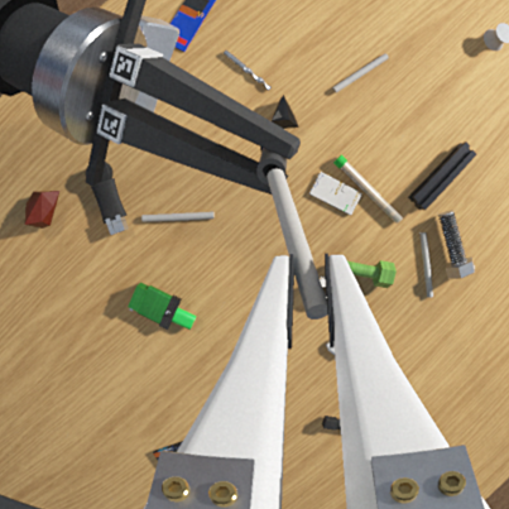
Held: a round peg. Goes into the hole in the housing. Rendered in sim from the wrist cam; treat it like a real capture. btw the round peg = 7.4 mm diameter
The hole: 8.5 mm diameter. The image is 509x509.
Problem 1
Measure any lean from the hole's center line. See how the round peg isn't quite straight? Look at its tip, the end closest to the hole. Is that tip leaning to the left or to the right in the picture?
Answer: Left
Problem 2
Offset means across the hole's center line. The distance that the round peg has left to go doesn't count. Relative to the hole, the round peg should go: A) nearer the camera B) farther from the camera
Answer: B
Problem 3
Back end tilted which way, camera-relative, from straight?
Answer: Away from the camera.
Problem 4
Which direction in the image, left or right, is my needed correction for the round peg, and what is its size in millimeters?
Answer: Left, 2 mm
